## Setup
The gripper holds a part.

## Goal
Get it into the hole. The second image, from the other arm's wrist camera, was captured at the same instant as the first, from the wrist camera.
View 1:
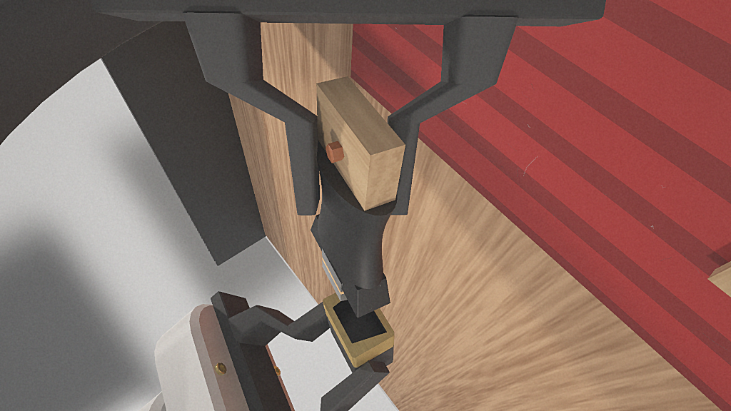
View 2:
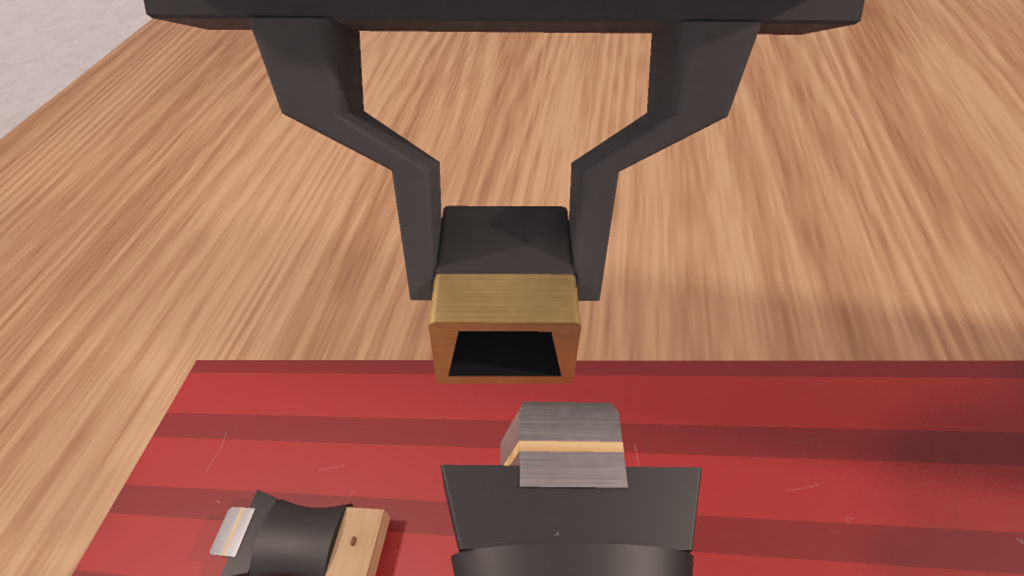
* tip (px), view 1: (347, 279)
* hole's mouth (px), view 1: (357, 316)
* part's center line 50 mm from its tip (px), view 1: (353, 178)
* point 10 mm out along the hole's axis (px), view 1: (356, 304)
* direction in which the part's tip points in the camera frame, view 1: [-0.07, 0.65, 0.75]
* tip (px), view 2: (563, 417)
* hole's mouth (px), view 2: (504, 354)
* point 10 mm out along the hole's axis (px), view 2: (504, 405)
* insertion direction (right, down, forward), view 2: [-0.01, -0.72, 0.70]
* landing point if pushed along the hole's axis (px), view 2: (559, 360)
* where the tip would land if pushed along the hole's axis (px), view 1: (349, 293)

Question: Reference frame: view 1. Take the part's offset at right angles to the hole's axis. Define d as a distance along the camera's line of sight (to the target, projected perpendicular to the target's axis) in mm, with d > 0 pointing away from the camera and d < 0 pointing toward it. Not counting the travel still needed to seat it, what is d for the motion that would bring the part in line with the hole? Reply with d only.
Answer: -9.2

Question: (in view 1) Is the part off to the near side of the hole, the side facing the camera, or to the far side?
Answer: far

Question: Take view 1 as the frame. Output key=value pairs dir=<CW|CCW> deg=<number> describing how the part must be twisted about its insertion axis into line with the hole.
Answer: dir=CCW deg=1.6

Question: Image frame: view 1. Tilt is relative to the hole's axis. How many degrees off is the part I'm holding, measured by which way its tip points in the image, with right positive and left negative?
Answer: -6.4°

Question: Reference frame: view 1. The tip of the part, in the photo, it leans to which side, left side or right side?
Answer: left

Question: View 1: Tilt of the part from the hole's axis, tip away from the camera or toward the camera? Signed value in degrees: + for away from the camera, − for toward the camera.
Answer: -2.4

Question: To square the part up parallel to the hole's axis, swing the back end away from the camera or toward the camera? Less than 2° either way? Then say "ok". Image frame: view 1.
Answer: toward

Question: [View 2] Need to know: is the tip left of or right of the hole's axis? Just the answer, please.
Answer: right

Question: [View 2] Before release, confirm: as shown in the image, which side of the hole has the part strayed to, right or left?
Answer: Right
